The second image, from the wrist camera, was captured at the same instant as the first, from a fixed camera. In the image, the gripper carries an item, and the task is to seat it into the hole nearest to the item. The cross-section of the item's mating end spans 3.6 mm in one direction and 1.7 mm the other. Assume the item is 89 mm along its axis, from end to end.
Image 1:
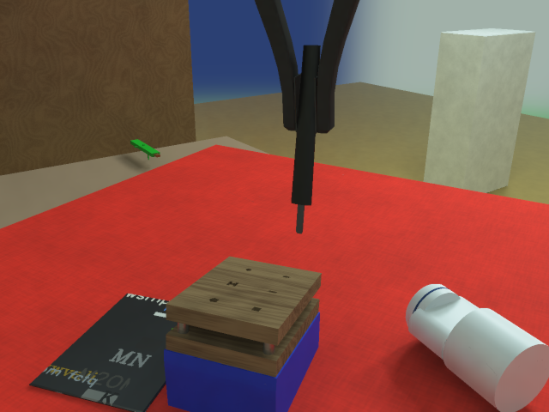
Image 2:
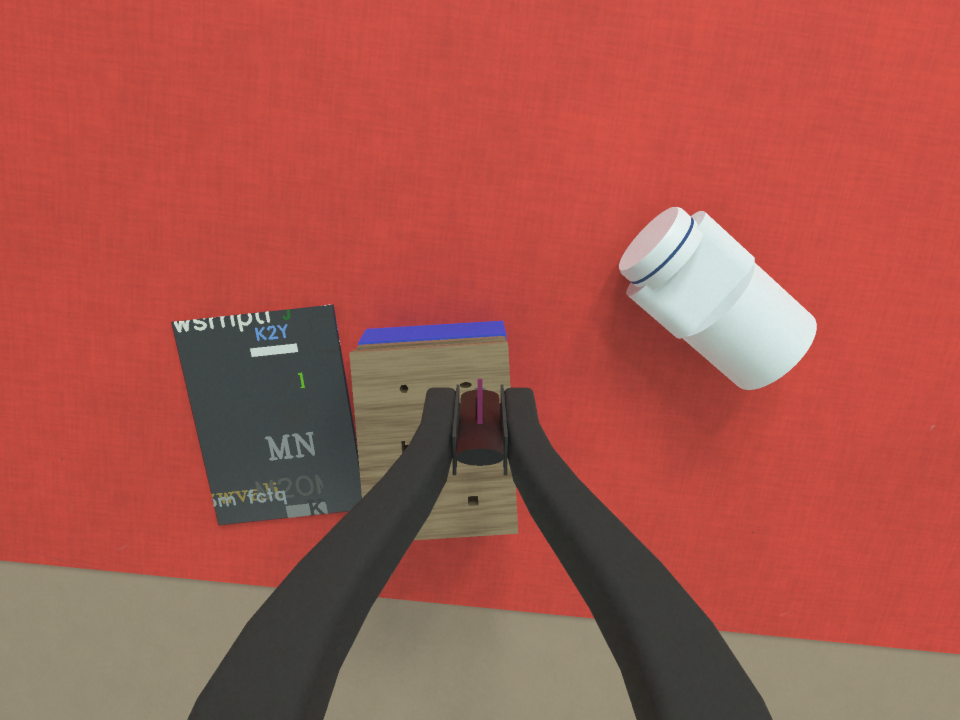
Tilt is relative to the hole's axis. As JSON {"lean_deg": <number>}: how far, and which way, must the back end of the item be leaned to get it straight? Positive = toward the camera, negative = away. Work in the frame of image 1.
{"lean_deg": 3}

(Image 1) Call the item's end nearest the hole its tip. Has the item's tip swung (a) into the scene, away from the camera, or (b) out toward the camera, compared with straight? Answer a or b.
b

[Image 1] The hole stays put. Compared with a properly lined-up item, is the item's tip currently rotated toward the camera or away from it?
The tip is rotated 3° toward the camera.

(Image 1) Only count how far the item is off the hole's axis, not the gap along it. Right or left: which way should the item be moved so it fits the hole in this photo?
left

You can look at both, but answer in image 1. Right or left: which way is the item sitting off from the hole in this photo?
right

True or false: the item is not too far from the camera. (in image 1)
False
